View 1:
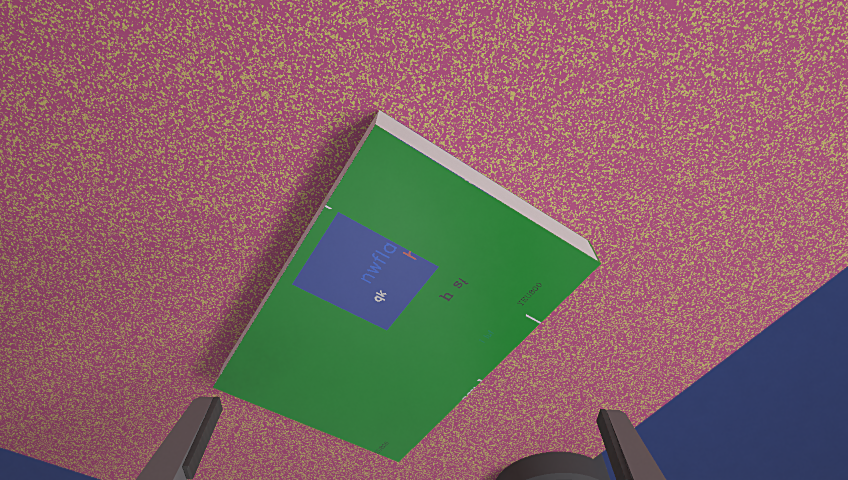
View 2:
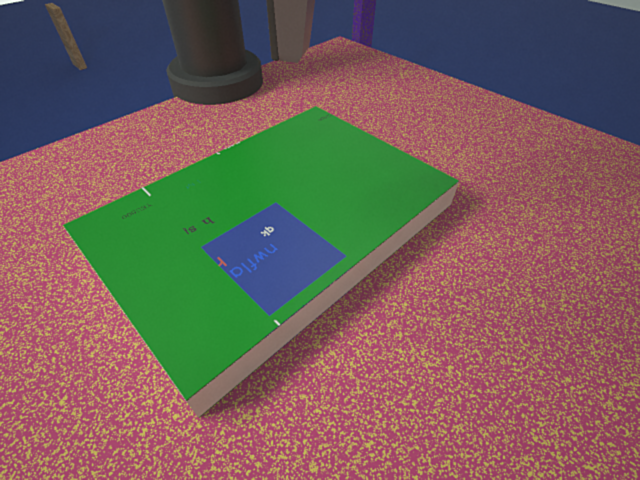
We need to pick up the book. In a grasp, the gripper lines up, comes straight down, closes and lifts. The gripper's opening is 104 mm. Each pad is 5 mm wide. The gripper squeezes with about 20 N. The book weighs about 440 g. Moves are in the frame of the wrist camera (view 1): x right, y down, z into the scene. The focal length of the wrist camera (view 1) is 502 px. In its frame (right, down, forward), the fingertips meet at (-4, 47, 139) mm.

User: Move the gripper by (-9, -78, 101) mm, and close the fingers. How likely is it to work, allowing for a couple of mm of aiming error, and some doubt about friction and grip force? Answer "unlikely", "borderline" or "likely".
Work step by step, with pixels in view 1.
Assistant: Open fingertips: (288, 171) and (506, 179)
Their height above the table: 11 mm
Way in: clear.
The fingers overlap it by 11 mm from their tips.
They meet a corner or a slope.
That's too steep for friction to hold.
Answer: unlikely
